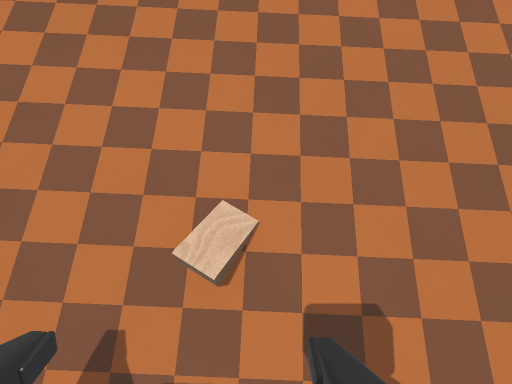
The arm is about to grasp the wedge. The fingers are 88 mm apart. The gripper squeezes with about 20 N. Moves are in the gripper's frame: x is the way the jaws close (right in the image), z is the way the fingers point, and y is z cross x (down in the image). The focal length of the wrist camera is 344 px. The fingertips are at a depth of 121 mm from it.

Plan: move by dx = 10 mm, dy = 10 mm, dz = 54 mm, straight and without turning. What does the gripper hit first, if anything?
The table

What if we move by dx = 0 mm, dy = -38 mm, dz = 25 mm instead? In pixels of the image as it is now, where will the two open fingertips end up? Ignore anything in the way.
[78, 214] and [305, 219]

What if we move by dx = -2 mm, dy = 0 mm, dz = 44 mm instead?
[104, 274] and [289, 279]

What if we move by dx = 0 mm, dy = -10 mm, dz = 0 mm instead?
[52, 315] and [309, 321]

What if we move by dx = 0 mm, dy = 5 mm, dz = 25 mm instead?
[90, 308] and [298, 312]

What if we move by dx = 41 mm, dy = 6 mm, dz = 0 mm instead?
[174, 357] and [419, 362]
